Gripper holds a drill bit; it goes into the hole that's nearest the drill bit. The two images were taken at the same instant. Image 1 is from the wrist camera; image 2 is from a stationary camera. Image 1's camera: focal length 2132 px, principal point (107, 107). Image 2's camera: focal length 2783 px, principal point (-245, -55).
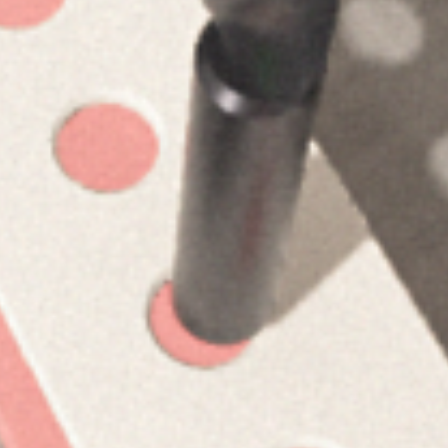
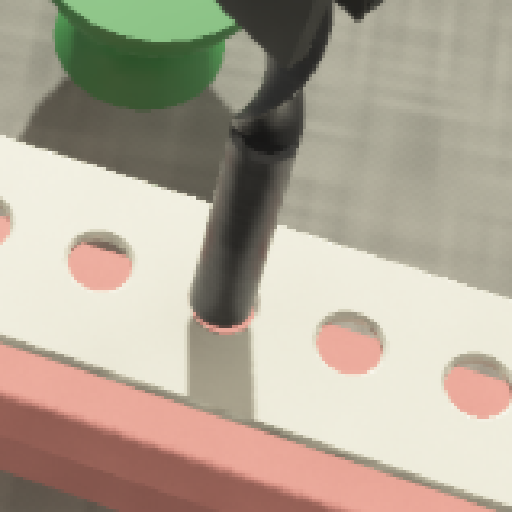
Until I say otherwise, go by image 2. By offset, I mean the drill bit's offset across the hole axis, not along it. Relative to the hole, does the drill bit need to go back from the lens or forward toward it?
Back from the lens, 1 mm.
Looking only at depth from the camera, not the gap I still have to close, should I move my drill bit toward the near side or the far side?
Toward the far side.
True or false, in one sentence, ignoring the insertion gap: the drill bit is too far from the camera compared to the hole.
False, it is not too far from the camera.
